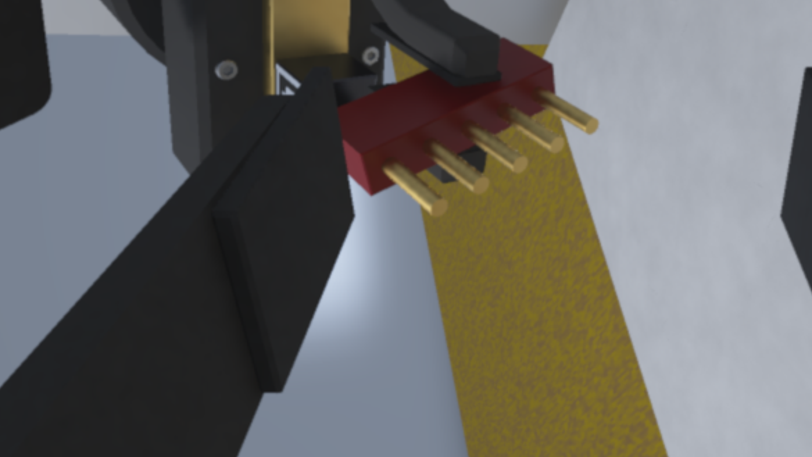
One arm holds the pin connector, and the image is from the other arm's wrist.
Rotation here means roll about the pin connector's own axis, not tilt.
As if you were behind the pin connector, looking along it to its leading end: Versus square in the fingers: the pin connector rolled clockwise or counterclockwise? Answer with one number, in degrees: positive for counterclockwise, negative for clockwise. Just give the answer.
-16
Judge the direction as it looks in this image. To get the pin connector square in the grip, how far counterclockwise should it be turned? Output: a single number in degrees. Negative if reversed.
-16
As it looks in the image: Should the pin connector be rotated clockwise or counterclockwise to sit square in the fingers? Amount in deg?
clockwise, 16°
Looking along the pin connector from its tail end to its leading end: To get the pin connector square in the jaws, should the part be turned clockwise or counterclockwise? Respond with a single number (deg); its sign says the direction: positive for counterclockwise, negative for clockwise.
16
